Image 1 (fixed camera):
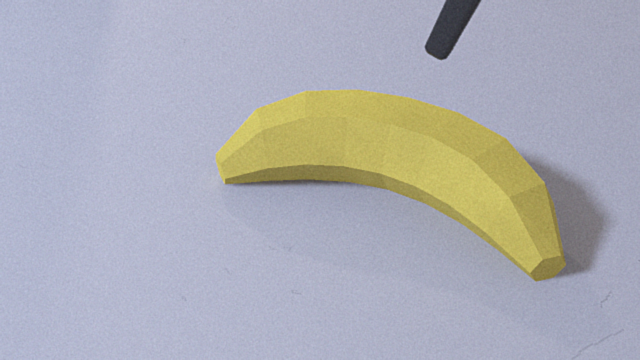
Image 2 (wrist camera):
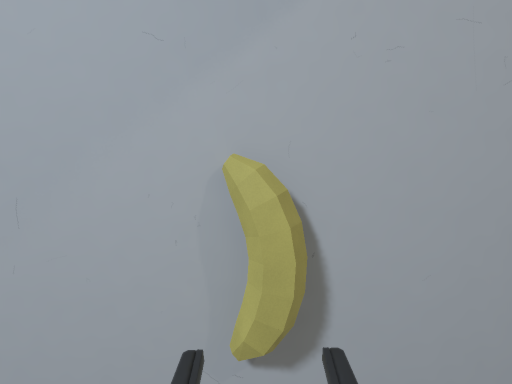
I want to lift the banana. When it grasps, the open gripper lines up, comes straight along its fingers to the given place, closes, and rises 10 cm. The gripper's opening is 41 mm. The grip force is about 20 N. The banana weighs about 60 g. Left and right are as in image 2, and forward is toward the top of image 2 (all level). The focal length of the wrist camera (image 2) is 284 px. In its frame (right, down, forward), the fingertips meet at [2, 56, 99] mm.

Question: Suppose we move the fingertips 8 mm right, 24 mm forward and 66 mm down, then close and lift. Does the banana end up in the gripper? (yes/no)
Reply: yes

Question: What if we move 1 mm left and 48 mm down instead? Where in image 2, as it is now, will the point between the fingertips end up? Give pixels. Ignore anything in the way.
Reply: [259, 300]

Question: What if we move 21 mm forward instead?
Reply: [262, 292]
